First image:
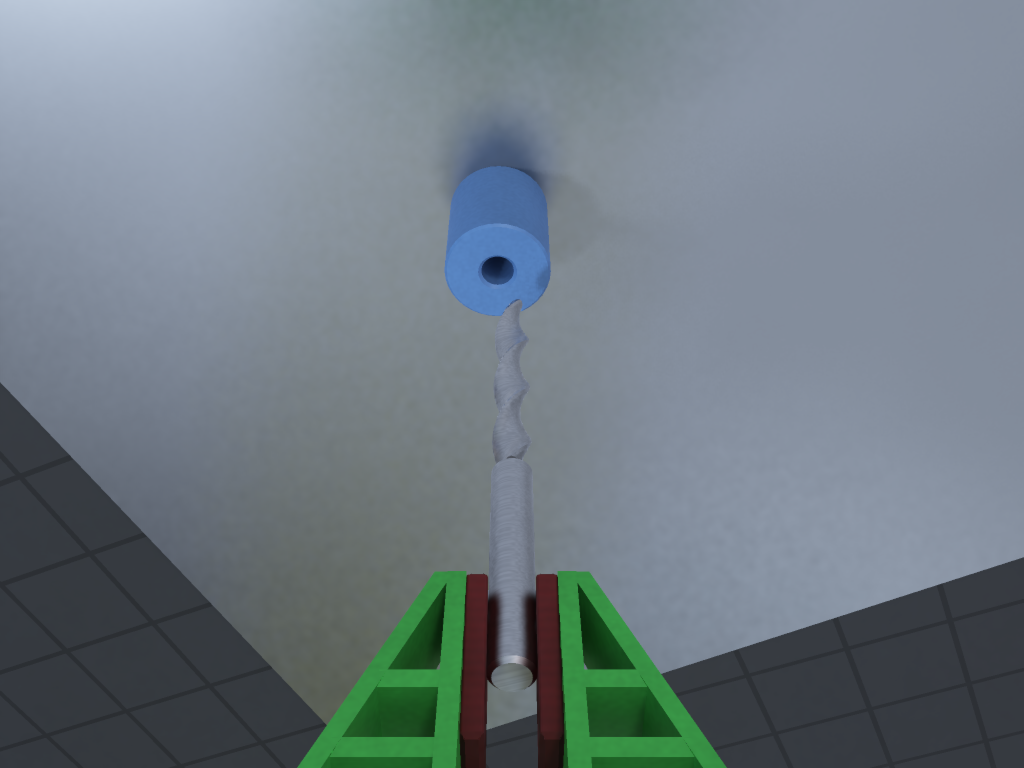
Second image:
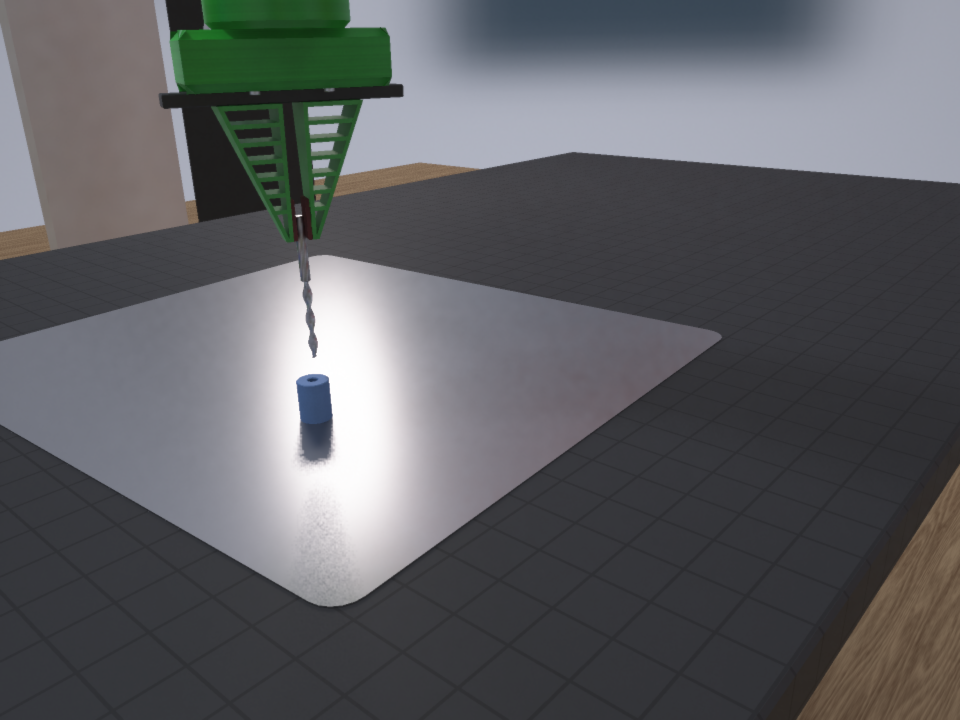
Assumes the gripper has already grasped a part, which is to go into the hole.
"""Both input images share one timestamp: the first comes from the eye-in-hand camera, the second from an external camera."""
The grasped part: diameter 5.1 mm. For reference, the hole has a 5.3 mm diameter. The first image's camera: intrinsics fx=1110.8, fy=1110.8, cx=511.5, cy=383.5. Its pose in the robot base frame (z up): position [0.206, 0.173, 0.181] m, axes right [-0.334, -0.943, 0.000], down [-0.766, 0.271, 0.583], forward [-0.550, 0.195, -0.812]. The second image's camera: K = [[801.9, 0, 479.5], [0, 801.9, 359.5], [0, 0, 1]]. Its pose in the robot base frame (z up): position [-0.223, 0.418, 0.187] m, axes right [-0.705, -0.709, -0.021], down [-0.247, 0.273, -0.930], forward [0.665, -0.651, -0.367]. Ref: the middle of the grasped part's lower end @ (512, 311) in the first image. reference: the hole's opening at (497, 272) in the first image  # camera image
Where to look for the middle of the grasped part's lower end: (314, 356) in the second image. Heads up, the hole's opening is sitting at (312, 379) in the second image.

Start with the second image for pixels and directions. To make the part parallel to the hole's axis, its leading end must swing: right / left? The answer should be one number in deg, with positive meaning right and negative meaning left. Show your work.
Leading end at (314, 356)
50 mm back along its center line: (303, 263)
If it were straight, that would be at (305, 264)
The difference has a component of 1.1 px left
At about 2.02 px/mm, that's 1.1 / 2.02 = 0.5 mm
Its back end leans asin(0.5 / 50) = 1° that way, so its leading end points right
Final answer: -1

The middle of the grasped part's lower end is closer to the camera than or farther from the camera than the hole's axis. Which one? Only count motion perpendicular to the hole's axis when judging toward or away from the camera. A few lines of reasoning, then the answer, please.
The second image: leading end at (314, 356), hole at (312, 379)
The first image: leading end at (512, 311), hole at (497, 272)
Let g be the gap along the axis, d the offset away from the second image's camera, and s the offset to the right in the second image
s ≈ 2.3 mm
In the second image it looks 11.8 mm out along the axis: 0.93 g + 0.38 d = 11.8
In the first image it looks 6.1 mm out along the axis: 0.5 g - 0.85 d + 0.16 s = 6.1
Solving: g = 12.5 mm, d = 0.6 mm
Final answer: farther

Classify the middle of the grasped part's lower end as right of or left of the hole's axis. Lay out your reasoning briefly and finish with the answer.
Leading end at (314, 356), hole at (312, 379)
Gap along the axis ≈ 12.5 mm
Pushed straight in, it lands at (316, 378)
Its miss has a component of 4.3 px right
Scale that way ≈ 1.92 px/mm
Offset = 4.3 / 1.92 = 2.2 mm
Final answer: right

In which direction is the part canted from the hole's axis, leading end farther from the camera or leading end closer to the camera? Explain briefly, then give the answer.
If it were straight, the part would be seen about 69° from end-on
It's seen about 72° from end-on
Its back end leans 72 - 69 = 3° farther from the camera, so its leading end points closer to the camera
Final answer: closer

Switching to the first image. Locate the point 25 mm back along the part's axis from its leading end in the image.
(512, 401)

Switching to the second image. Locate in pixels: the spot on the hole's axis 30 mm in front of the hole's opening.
(306, 326)

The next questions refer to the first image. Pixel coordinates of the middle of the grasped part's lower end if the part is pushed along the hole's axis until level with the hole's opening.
(512, 271)
